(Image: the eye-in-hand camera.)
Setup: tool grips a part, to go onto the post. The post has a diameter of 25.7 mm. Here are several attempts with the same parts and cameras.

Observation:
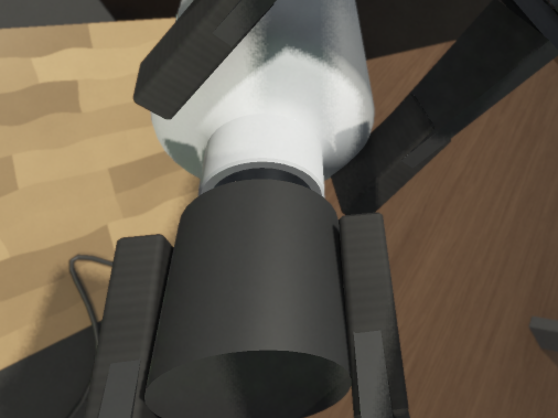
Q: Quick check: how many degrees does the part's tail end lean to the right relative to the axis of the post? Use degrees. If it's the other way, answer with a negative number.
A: 0

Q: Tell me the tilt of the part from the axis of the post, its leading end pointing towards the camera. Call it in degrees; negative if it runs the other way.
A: 0

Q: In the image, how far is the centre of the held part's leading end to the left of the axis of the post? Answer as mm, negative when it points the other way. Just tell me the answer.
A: 0

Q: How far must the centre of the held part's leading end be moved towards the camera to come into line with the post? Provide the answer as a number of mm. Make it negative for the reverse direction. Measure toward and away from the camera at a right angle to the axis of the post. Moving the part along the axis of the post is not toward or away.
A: 0

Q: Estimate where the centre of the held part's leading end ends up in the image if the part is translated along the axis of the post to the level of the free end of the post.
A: [262, 201]

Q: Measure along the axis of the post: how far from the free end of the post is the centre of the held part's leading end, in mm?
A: 7 mm

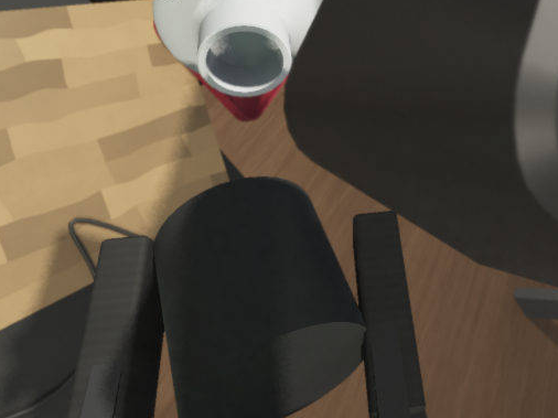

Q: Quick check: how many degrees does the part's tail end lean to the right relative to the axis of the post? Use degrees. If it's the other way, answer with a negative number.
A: 13

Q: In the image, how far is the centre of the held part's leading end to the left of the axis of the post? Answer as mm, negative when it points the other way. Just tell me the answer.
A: 3

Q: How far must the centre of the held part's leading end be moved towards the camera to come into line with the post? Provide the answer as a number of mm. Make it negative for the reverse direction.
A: 0

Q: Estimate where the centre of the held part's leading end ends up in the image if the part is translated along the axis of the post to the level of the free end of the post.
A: [235, 61]

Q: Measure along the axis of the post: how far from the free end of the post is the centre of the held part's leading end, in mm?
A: 56 mm

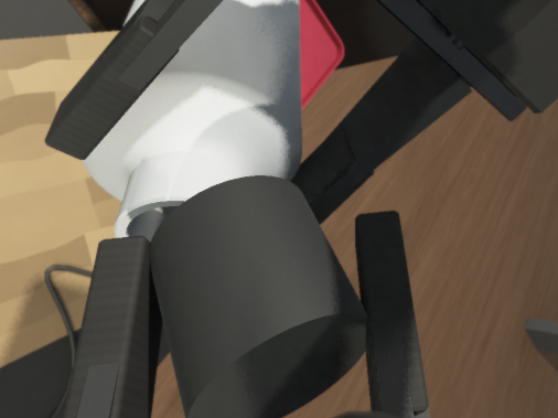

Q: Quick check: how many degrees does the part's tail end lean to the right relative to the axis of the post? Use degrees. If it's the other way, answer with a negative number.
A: 21

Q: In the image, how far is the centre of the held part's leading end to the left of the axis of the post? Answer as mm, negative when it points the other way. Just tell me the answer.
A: -10

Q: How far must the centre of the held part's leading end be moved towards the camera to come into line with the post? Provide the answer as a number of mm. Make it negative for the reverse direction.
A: -12

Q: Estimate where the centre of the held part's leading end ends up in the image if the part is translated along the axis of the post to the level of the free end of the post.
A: [235, 206]

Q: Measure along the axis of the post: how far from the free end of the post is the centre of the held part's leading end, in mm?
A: 6 mm

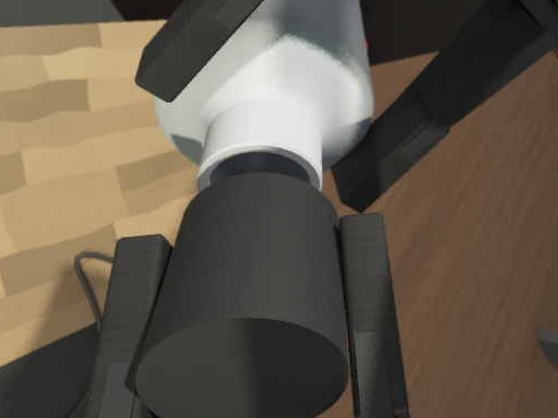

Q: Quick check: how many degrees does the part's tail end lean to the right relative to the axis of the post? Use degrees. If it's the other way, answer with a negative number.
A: -1

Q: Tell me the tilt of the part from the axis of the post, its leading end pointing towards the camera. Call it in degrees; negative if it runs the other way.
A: -8

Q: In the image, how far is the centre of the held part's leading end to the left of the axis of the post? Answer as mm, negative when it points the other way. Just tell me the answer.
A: -1

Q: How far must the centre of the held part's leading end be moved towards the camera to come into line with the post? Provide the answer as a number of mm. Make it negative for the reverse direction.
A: 2

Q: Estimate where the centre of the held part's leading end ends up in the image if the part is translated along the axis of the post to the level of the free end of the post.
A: [265, 192]

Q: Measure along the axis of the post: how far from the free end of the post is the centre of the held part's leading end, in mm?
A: 10 mm
